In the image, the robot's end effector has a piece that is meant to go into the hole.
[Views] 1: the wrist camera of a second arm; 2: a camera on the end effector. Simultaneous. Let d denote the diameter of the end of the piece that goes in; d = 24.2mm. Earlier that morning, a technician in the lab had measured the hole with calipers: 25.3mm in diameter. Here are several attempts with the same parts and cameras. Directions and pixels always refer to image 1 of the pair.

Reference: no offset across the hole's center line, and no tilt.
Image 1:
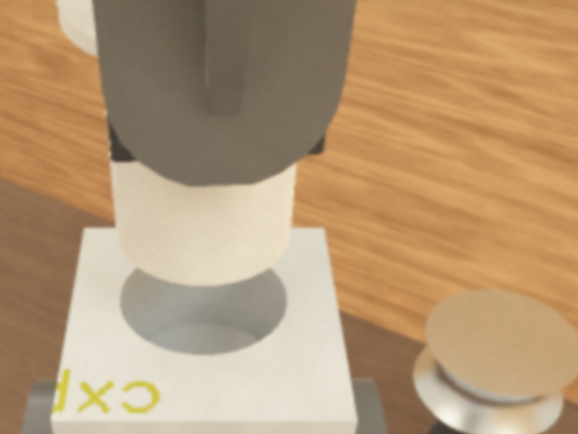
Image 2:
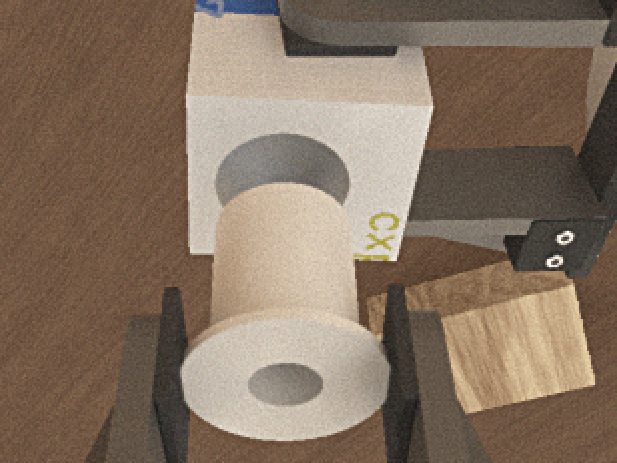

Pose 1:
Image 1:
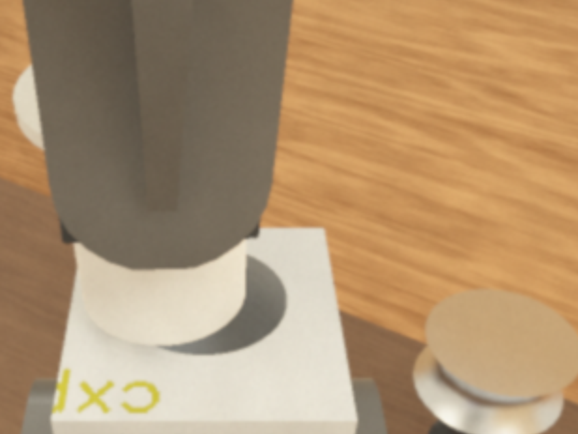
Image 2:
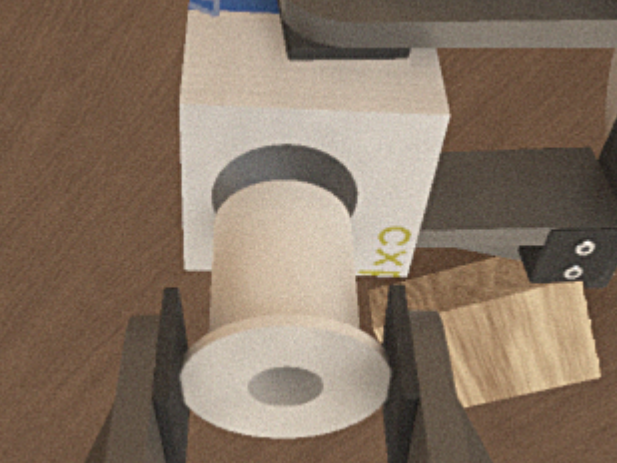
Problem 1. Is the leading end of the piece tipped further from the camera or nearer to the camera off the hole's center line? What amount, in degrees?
0°
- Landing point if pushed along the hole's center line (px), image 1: (164, 296)

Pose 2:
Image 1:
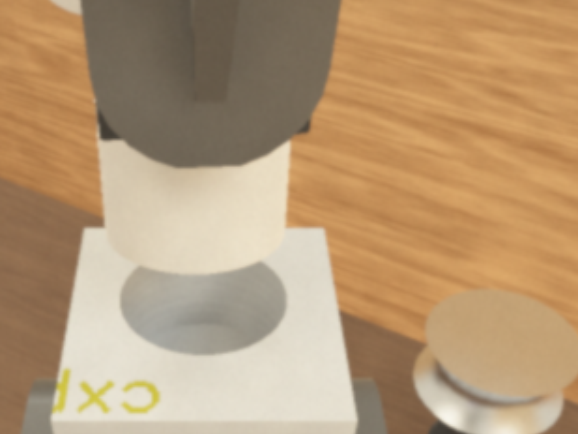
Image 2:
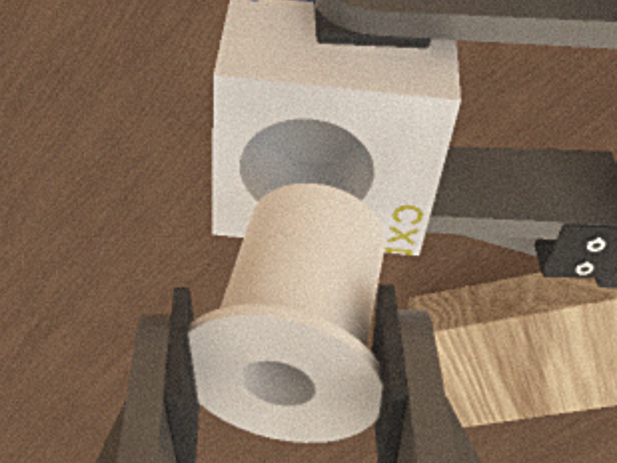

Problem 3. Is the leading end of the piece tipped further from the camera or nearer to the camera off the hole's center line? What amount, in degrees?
7° nearer
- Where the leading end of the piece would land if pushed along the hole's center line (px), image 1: (196, 309)

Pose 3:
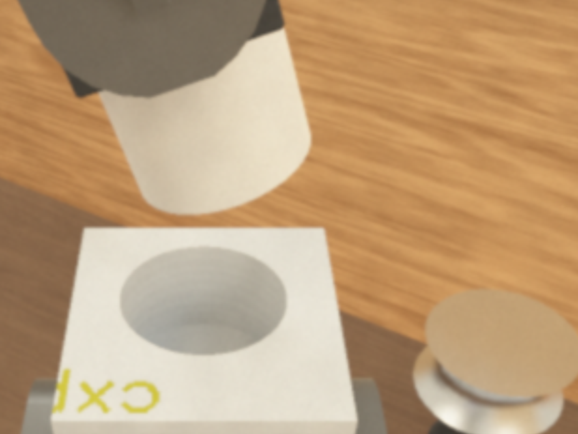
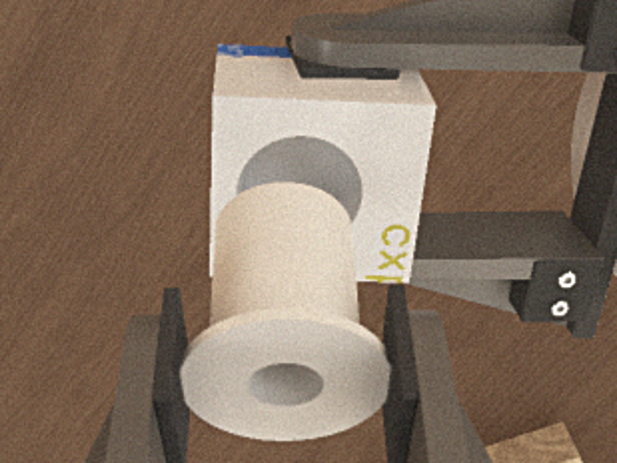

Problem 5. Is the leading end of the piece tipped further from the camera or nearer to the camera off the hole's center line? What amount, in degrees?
0°
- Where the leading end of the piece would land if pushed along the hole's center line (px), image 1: (221, 279)

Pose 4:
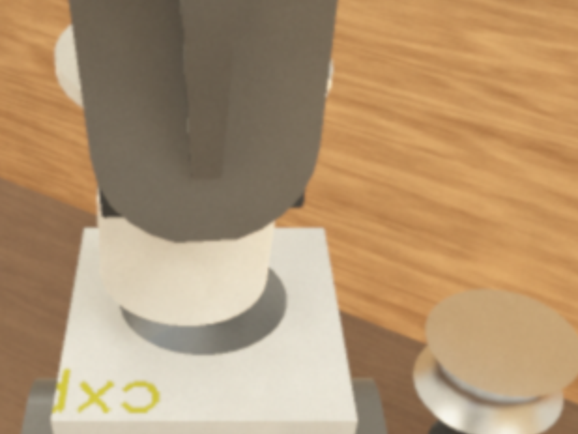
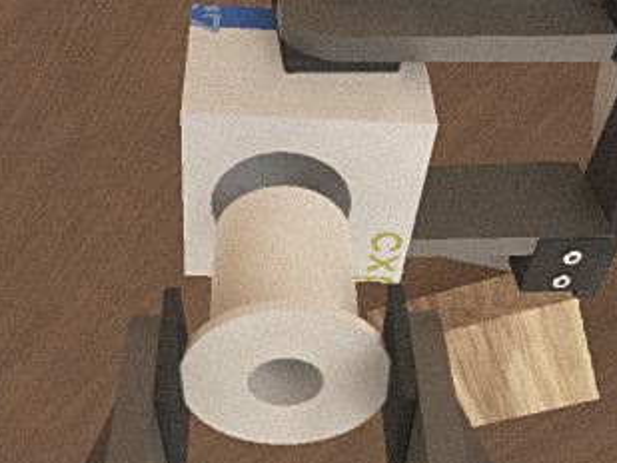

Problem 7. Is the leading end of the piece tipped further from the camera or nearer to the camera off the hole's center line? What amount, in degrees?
0°
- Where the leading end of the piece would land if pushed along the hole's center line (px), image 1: (184, 298)
